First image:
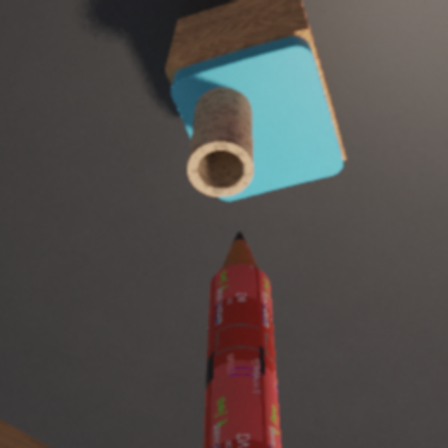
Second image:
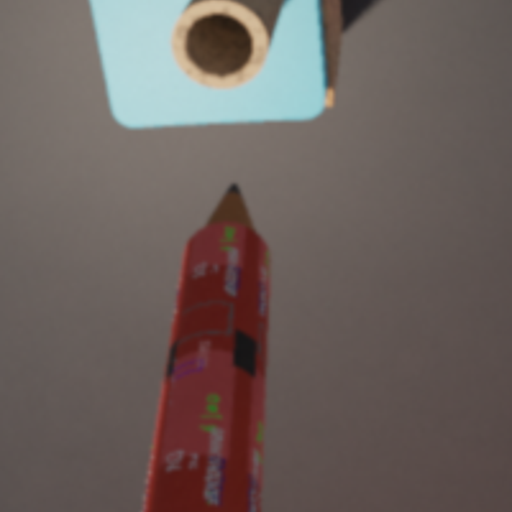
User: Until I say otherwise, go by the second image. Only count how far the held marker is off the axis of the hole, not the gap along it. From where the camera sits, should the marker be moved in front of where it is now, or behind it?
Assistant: in front
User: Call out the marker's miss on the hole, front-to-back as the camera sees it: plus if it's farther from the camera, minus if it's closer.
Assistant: +6.1 mm
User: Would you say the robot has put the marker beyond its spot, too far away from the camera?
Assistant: Yes
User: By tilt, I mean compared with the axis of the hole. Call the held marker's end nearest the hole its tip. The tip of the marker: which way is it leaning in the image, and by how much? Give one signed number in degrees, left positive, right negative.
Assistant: 5°
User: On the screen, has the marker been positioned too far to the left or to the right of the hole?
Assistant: It has been positioned too far to the right.
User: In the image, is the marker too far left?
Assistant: No
